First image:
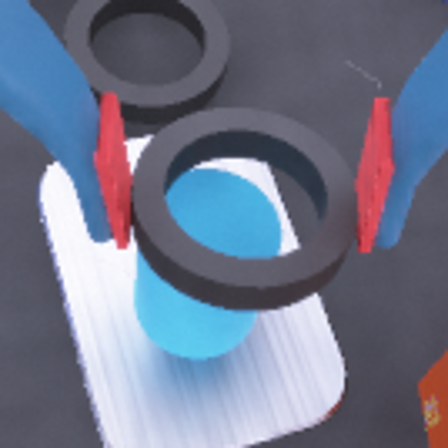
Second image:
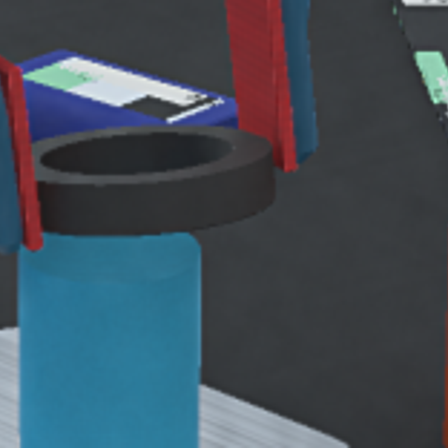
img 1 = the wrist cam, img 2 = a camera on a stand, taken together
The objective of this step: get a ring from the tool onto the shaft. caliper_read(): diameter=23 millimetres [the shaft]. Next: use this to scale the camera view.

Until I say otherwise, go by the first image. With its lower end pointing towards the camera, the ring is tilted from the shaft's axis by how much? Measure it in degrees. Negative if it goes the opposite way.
9.2
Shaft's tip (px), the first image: (210, 230)
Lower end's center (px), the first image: (241, 218)
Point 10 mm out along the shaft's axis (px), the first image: (217, 198)
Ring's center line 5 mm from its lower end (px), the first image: (245, 197)
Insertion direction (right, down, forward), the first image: [-0.13, 0.46, 0.88]
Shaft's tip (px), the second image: (109, 248)
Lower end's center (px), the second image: (140, 204)
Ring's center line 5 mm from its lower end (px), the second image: (137, 165)
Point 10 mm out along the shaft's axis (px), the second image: (109, 174)
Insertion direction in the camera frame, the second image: [0.02, 0.97, 0.23]
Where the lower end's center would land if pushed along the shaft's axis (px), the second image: (140, 244)
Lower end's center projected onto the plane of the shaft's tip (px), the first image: (237, 234)
